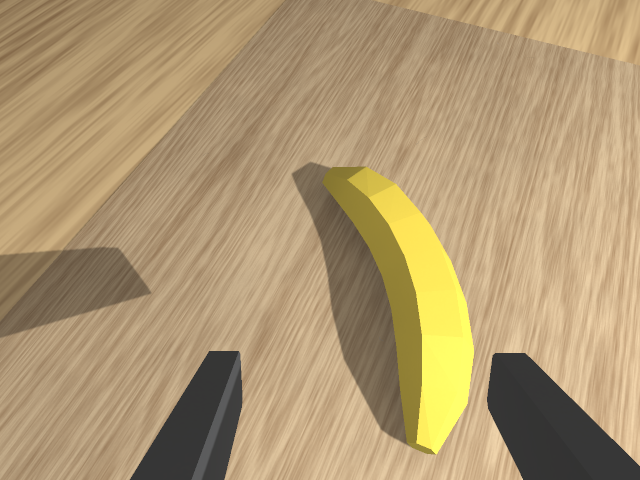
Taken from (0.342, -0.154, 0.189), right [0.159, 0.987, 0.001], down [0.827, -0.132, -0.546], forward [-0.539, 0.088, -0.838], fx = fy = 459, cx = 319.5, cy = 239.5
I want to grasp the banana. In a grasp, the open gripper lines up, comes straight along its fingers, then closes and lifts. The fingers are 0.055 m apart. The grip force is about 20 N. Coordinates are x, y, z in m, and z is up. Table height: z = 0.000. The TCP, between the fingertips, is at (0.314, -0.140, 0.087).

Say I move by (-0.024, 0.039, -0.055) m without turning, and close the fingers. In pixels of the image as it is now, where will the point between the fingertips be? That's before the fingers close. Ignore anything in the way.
(445, 337)

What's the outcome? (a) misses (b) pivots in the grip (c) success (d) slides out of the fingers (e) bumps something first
a

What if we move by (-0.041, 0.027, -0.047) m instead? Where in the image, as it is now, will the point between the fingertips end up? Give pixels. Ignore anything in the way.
(403, 292)

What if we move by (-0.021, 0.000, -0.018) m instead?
(344, 320)
